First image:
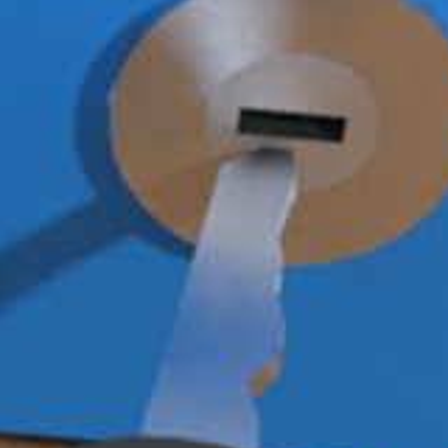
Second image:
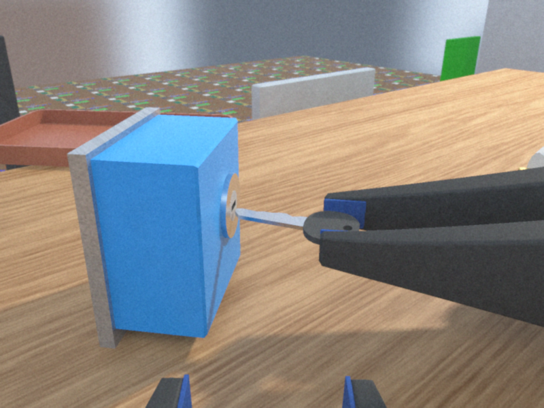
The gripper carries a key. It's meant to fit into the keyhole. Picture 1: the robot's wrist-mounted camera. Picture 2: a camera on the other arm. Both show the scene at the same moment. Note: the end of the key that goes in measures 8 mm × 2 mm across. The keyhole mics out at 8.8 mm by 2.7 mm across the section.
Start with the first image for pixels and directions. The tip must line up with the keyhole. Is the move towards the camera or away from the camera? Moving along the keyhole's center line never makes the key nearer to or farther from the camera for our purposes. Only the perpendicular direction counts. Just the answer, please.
Towards

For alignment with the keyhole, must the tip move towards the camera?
Yes

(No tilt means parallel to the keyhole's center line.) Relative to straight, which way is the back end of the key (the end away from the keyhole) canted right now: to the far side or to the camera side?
Camera side

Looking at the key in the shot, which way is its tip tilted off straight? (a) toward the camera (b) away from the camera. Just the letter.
b

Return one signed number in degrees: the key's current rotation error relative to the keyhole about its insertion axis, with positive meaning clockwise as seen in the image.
-6.2

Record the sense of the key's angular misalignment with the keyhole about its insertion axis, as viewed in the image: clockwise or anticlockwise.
anticlockwise

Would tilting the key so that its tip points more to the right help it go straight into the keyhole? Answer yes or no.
no

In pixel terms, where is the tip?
(277, 158)

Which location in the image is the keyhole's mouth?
(291, 125)

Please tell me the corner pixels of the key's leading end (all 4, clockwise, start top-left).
(263, 146), (292, 150), (292, 170), (262, 166)

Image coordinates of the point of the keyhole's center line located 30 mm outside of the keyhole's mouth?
(311, 402)

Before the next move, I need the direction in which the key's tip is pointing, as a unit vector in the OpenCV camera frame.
[0.21, -0.44, 0.87]

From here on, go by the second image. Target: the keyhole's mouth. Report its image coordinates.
(233, 205)

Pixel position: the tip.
(236, 211)

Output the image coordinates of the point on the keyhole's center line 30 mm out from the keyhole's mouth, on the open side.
(299, 210)

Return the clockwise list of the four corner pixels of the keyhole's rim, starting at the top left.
(235, 199), (235, 204), (231, 212), (231, 206)

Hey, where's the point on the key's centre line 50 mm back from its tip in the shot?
(345, 230)

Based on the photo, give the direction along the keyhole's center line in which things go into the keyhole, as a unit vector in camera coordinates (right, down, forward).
[-0.99, -0.07, 0.14]

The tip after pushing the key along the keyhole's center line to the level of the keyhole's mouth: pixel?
(233, 211)

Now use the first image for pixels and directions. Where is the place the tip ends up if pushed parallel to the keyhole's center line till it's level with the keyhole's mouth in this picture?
(277, 147)

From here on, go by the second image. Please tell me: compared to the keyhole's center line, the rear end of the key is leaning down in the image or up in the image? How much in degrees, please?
Down, 5.4°

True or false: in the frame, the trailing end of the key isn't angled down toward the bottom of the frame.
False

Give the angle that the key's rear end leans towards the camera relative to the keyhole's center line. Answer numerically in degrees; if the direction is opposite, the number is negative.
10.3

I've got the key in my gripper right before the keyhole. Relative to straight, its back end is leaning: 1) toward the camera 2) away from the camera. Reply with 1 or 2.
1
